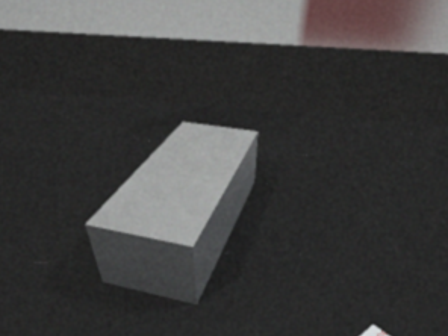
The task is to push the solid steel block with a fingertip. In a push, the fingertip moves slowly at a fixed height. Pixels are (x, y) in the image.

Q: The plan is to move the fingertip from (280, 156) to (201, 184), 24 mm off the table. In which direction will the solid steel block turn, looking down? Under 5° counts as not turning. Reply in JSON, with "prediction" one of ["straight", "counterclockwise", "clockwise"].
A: {"prediction": "counterclockwise"}
